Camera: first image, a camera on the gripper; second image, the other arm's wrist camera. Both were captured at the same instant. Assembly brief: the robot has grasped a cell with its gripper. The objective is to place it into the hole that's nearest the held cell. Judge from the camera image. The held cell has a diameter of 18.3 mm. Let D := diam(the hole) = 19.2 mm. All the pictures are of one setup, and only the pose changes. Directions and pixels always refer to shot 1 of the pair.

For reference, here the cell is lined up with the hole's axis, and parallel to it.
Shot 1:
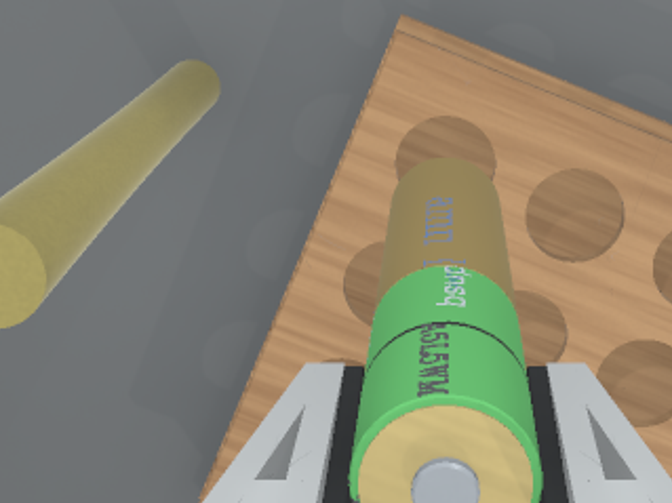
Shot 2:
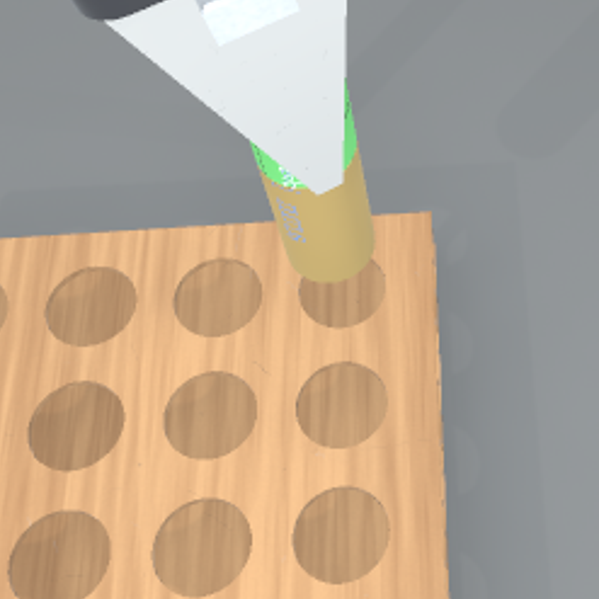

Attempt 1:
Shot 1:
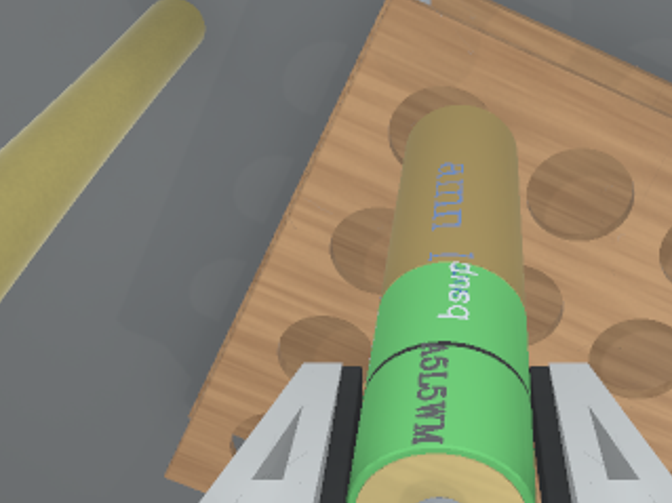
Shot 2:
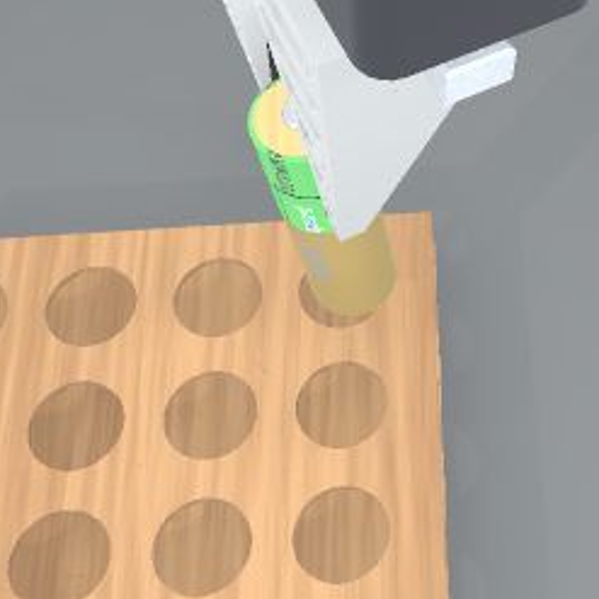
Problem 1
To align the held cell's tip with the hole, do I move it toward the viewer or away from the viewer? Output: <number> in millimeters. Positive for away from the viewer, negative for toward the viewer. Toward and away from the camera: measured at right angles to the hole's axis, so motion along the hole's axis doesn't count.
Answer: 2
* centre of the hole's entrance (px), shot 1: [442, 135]

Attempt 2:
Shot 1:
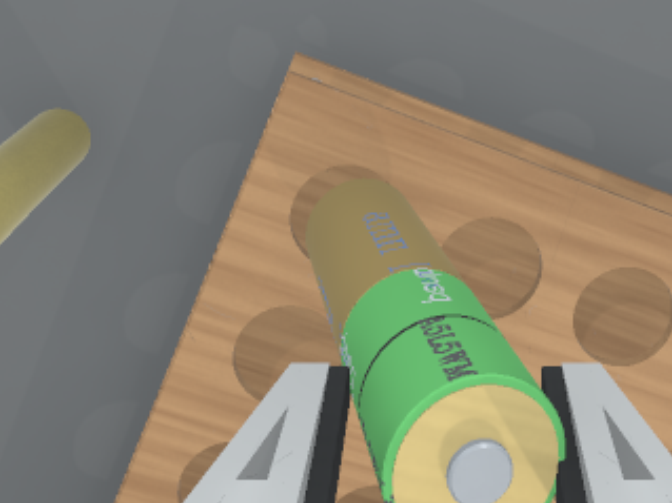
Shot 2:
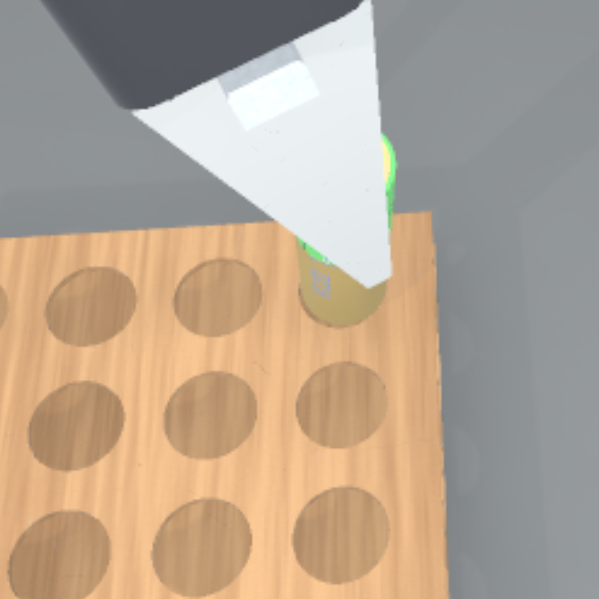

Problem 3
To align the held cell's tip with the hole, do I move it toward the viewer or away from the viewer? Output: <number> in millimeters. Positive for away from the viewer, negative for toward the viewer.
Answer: 0
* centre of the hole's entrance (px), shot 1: [346, 218]

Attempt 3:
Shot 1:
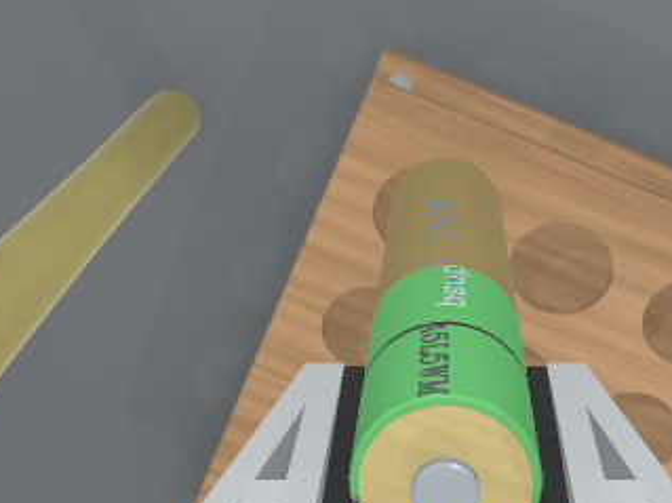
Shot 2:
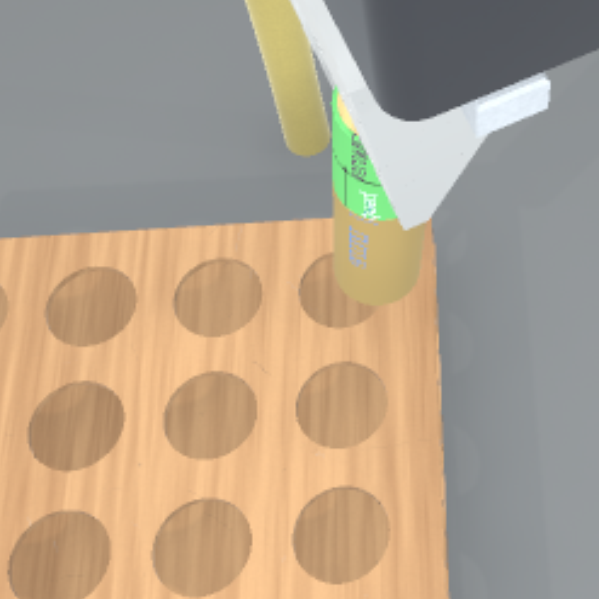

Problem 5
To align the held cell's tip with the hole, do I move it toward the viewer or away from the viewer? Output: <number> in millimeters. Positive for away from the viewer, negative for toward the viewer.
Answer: 8
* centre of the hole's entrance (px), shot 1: [425, 214]
